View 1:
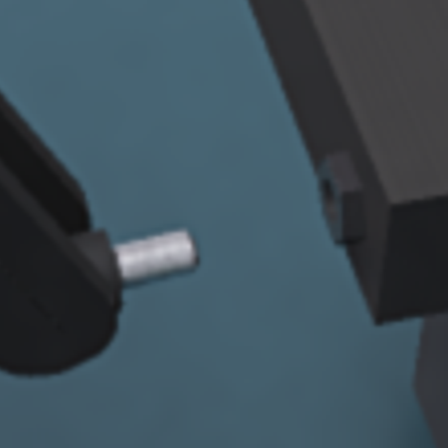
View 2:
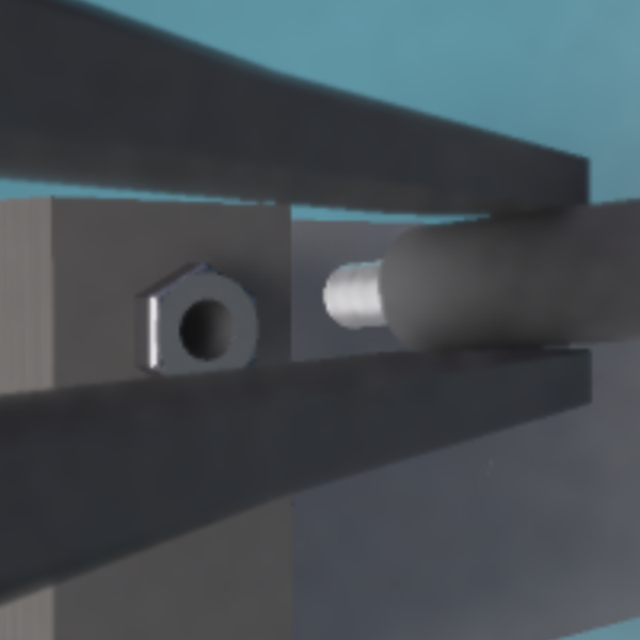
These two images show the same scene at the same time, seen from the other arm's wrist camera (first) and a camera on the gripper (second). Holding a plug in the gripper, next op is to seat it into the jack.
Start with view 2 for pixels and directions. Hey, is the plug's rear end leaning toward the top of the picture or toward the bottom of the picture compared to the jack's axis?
up

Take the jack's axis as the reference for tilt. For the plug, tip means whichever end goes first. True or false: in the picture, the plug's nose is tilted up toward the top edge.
False

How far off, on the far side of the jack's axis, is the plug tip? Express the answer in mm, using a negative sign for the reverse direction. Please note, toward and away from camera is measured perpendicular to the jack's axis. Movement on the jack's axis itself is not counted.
0.8

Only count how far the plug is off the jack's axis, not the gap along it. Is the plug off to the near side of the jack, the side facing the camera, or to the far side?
far
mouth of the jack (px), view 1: [330, 201]
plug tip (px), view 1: [194, 250]
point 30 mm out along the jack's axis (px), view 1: [105, 242]
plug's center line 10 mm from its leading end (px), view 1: [119, 268]
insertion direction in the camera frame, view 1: [0.98, -0.14, 0.17]
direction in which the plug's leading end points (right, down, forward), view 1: [0.96, -0.17, 0.21]
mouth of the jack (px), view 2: [207, 329]
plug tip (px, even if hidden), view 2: [345, 296]
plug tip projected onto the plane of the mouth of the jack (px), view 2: [216, 296]
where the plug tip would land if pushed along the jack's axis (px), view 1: [337, 224]

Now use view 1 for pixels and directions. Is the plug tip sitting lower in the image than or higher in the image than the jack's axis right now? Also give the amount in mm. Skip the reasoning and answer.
lower, 3.0 mm
